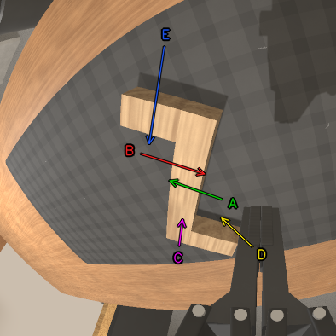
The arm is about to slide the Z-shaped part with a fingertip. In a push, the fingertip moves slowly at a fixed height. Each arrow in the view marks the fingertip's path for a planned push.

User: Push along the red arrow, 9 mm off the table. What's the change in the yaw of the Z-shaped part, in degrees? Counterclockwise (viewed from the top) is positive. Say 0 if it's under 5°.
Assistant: -17
